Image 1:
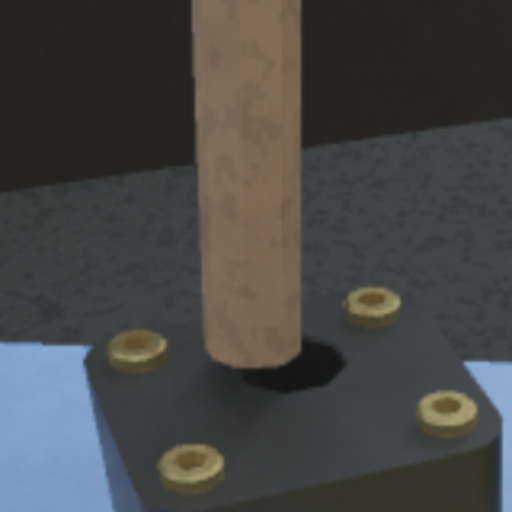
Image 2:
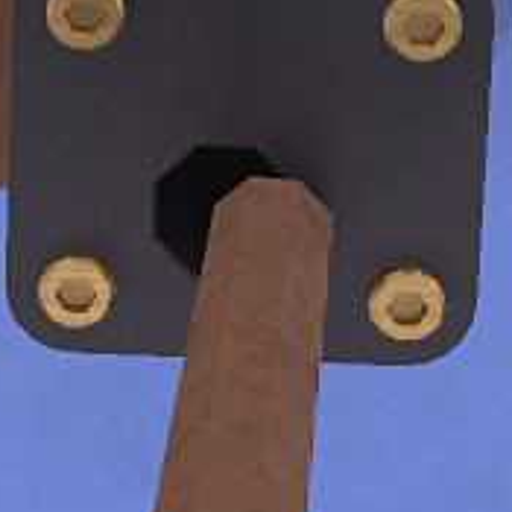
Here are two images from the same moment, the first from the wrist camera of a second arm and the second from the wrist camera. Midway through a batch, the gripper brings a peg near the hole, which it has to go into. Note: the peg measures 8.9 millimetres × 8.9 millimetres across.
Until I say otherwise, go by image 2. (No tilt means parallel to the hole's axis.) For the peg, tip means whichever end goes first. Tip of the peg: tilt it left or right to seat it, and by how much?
Left by 7°
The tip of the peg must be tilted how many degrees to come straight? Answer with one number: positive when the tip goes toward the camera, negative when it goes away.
-5°
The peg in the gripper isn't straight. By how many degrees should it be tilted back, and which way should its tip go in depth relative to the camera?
5°, tip away from the camera
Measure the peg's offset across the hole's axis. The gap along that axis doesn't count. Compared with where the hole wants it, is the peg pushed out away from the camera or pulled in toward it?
Pushed out
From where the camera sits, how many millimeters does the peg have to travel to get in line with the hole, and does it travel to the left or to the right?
4 mm, to the left
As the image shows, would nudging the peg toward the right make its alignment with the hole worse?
Yes
